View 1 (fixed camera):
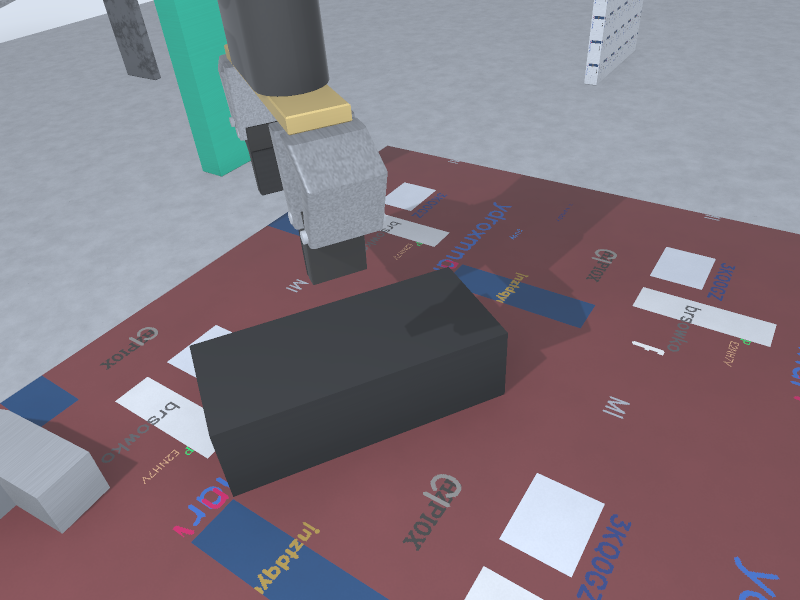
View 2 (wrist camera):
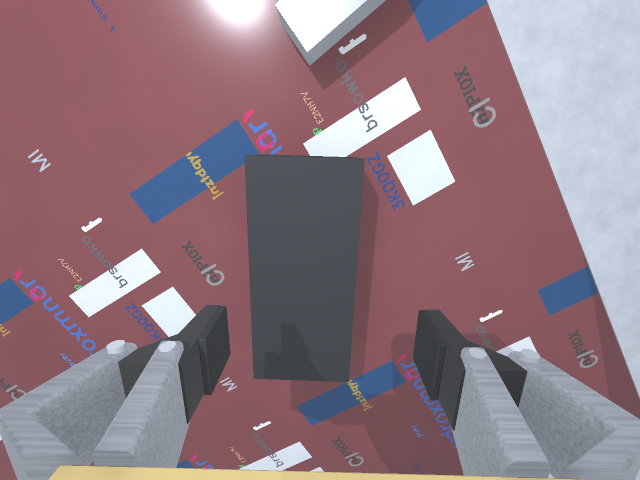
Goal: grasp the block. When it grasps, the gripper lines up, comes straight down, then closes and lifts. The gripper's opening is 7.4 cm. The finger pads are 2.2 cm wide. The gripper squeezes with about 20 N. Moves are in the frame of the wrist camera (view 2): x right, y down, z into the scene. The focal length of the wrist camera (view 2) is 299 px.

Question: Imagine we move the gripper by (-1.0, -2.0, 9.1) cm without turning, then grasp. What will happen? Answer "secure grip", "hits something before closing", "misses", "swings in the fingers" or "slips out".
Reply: secure grip

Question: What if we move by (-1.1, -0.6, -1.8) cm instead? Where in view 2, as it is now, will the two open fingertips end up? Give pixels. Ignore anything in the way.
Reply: (181, 327) and (399, 332)

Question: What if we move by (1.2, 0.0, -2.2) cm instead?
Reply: (246, 350) and (475, 355)
